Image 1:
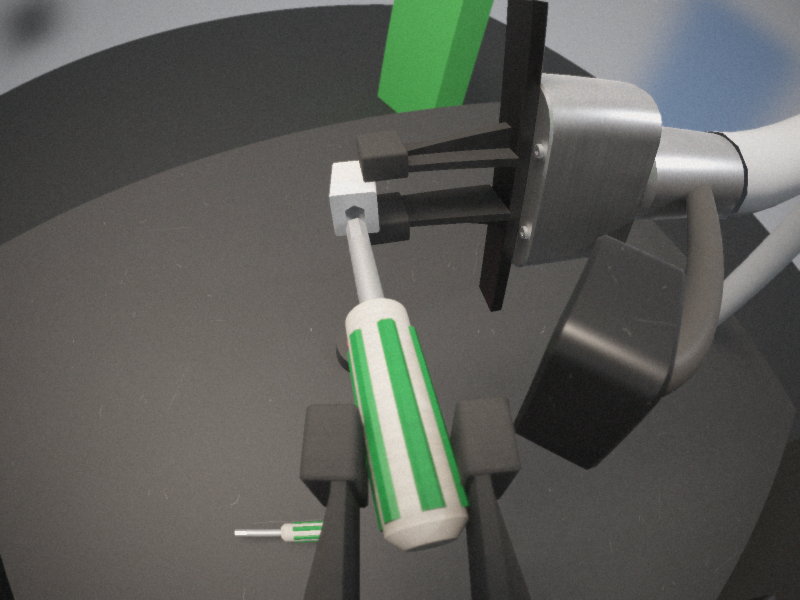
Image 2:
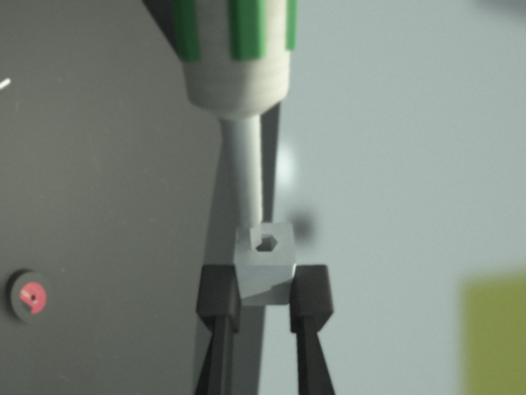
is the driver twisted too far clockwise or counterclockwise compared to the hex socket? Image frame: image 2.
clockwise

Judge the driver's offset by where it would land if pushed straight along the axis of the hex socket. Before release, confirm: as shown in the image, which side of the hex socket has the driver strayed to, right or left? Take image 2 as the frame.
Left

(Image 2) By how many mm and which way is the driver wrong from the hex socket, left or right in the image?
4.0 mm left

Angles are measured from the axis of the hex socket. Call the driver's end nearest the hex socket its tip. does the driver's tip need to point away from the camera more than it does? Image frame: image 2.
no

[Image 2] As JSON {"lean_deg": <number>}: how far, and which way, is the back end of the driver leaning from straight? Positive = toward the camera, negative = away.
{"lean_deg": 6}
